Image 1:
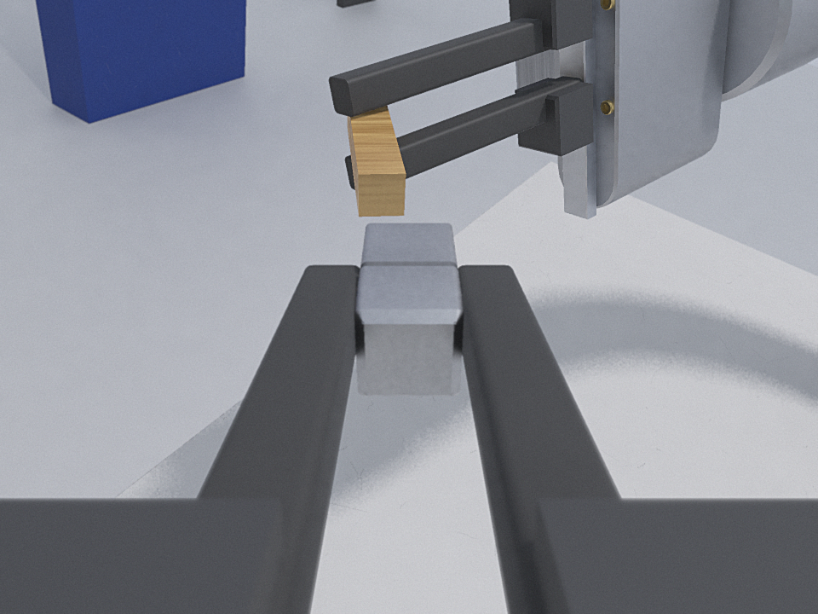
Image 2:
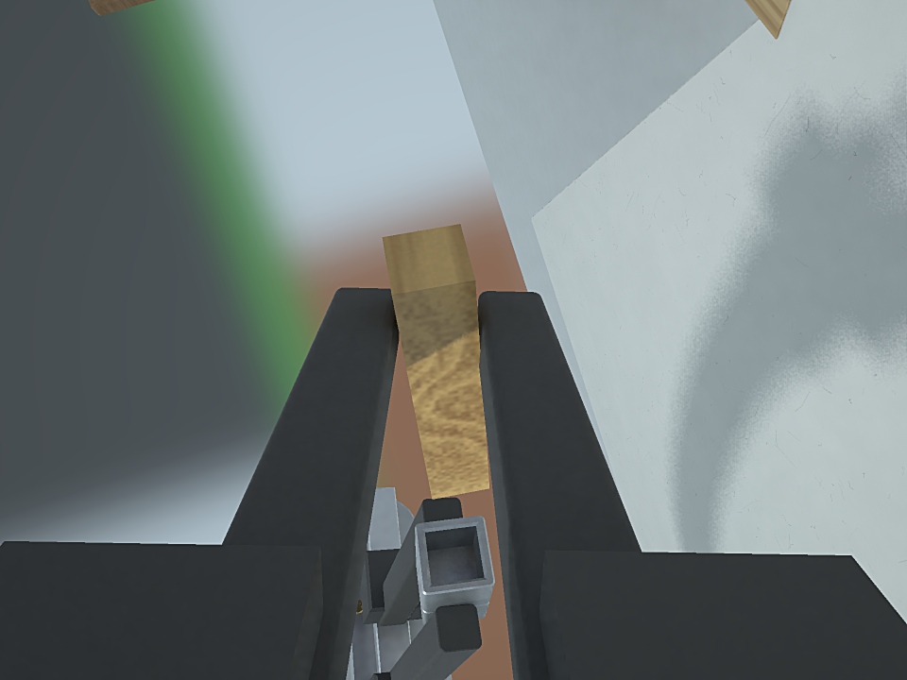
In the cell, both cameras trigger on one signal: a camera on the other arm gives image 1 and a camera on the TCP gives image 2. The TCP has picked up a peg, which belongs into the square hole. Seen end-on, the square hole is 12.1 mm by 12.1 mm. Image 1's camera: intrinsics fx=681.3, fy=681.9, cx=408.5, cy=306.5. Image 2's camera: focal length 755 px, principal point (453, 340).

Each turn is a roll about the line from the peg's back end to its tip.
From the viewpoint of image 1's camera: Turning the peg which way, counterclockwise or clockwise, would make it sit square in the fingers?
Counterclockwise

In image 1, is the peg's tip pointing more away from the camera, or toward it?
Toward

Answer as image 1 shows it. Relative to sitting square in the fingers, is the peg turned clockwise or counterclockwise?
Clockwise
